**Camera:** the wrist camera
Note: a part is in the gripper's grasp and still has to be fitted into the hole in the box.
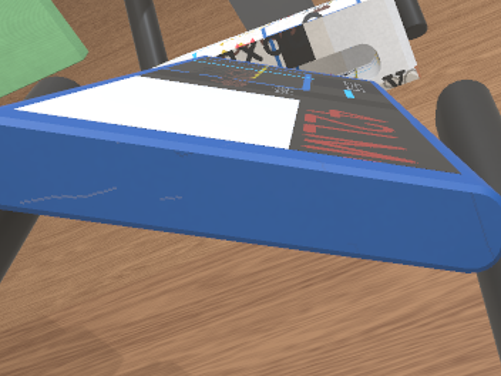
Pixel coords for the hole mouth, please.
(288, 90)

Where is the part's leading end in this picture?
(287, 83)

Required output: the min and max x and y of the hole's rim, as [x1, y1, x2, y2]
[196, 45, 380, 133]

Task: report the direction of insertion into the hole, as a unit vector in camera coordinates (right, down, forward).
[-0.01, -0.11, 0.99]

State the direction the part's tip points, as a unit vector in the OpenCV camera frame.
[-0.05, -0.05, 1.00]

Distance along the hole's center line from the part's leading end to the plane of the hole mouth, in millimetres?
Can't tell exactly when looking along the axis: about 0 to 10 mm. A look from the side would settle it.

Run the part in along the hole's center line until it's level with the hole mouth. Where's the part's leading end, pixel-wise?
(288, 81)

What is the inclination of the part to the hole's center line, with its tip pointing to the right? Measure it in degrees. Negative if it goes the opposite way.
-2.5

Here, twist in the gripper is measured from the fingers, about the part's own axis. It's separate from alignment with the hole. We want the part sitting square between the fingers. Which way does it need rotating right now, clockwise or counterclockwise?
It needs rotating counterclockwise, by 8.2°.

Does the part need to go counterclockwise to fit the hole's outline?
Yes

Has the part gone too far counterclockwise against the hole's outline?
No

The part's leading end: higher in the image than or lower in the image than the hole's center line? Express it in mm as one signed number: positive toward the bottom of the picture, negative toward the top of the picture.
-2

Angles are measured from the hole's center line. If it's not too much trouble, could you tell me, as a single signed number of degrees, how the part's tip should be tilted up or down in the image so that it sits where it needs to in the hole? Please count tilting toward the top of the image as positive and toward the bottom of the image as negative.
+3.2°
